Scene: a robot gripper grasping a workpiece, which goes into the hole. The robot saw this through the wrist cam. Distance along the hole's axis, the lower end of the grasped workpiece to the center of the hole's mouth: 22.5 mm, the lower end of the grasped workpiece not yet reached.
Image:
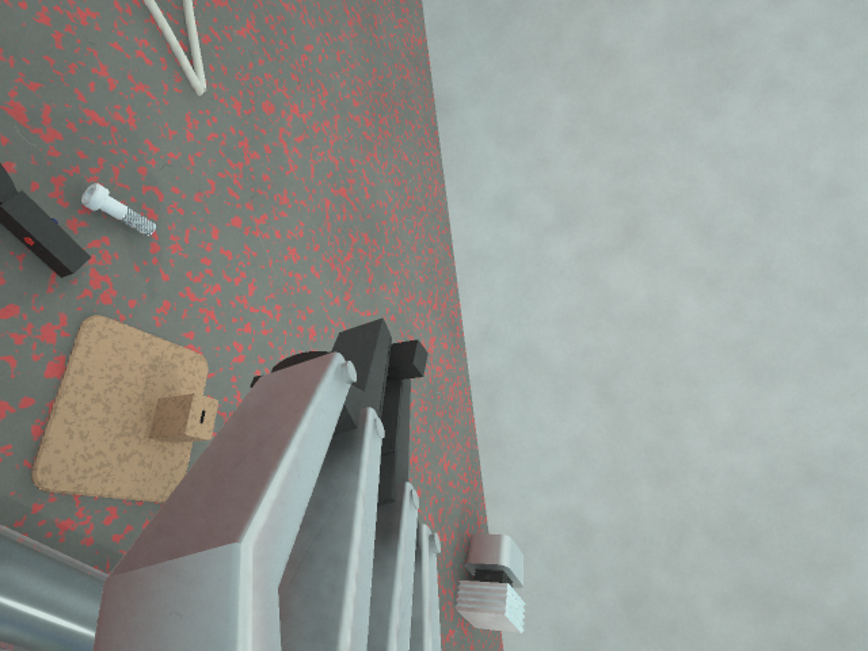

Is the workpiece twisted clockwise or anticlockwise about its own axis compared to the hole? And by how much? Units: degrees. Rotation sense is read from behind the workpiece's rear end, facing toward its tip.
Can't tell exactly from this view: probably between 38 degrees clockwise and 9 degrees clockwise. A closer look or another angle would help.

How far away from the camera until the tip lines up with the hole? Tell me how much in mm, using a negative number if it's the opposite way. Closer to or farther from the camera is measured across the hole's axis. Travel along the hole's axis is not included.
-4.0

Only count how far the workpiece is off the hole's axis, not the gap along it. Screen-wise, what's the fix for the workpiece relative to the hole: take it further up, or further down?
Take it further down on the screen.

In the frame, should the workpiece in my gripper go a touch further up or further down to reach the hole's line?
down

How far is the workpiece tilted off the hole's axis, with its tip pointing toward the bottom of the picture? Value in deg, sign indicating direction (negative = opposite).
0

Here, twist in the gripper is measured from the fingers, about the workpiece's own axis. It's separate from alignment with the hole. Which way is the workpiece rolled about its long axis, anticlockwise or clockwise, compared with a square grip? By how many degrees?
Can't tell exactly from this view: probably between 2 degrees clockwise and 27 degrees anticlockwise. A closer look or another angle would help.
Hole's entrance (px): (202, 416)
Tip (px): (253, 382)
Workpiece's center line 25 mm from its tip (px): (307, 374)
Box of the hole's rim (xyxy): [199, 409, 205, 423]
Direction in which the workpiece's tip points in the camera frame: [-0.89, 0.16, 0.43]
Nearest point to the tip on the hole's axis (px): (247, 411)
